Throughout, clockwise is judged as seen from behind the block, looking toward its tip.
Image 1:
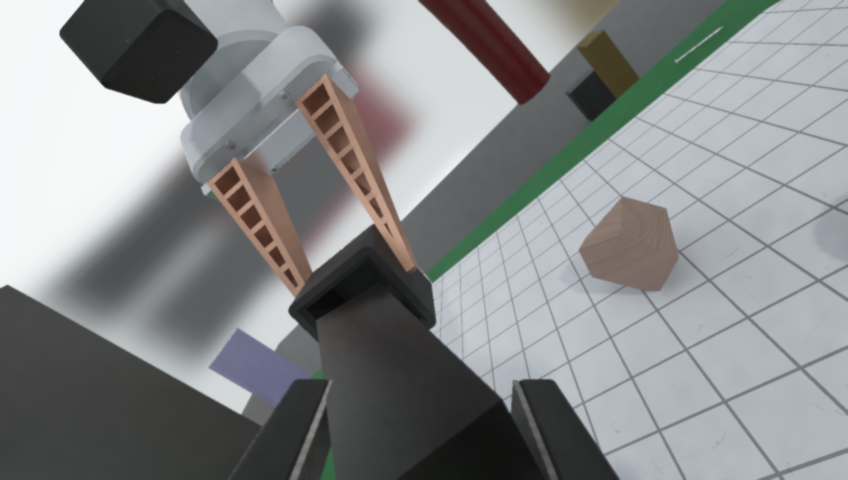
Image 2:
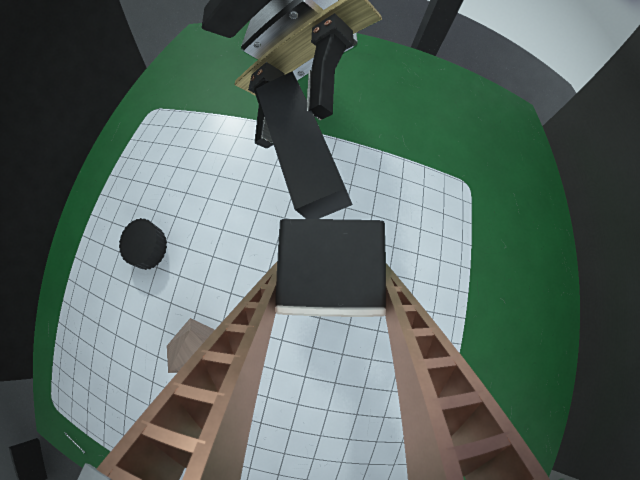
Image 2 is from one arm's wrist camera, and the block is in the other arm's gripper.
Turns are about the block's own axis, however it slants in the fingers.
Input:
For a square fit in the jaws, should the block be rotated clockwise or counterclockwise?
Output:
Clockwise
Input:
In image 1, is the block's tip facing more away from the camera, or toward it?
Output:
Away
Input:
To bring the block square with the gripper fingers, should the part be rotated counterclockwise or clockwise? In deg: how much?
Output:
Clockwise, 29°
